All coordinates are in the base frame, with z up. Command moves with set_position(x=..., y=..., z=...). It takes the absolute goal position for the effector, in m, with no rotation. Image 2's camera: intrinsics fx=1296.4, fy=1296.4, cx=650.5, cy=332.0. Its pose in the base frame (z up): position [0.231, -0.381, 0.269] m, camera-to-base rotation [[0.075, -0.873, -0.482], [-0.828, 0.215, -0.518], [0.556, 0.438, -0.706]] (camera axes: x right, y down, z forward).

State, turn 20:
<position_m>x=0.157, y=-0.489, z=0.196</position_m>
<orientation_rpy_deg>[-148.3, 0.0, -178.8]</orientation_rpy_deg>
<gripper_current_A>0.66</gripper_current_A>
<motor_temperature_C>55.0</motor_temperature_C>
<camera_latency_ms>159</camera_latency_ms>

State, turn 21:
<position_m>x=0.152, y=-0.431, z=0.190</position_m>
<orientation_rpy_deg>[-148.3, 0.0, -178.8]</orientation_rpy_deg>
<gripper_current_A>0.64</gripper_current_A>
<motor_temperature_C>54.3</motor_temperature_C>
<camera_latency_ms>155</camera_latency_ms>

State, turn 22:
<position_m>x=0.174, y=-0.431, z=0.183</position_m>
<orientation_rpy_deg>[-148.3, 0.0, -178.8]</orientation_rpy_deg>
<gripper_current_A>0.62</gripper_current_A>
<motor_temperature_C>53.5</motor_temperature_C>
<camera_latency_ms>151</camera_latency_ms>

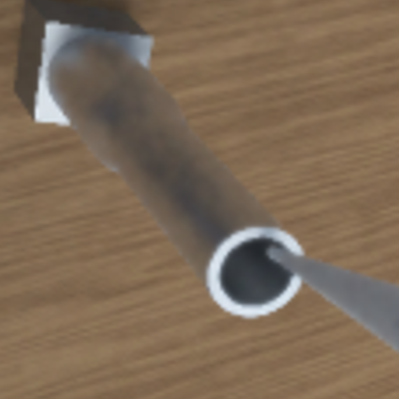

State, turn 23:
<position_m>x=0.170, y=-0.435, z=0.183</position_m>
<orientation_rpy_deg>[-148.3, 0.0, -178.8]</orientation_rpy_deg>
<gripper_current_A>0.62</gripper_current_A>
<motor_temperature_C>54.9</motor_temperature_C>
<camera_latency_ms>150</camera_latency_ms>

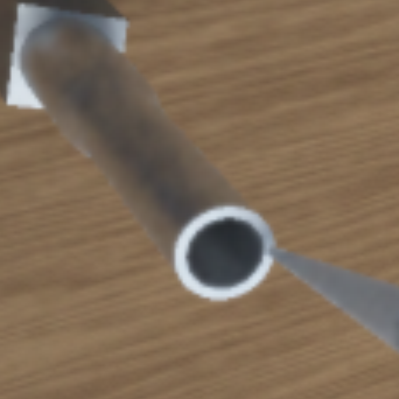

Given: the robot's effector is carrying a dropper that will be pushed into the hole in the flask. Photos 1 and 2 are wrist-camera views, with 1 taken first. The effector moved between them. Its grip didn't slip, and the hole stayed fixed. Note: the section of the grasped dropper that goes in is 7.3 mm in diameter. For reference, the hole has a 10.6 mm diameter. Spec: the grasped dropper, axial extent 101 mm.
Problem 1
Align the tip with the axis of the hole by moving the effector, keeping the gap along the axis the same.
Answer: set_position(x=0.170, y=-0.429, z=0.183)

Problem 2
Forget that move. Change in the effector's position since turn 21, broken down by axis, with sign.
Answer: x=0.018, y=-0.004, z=-0.007
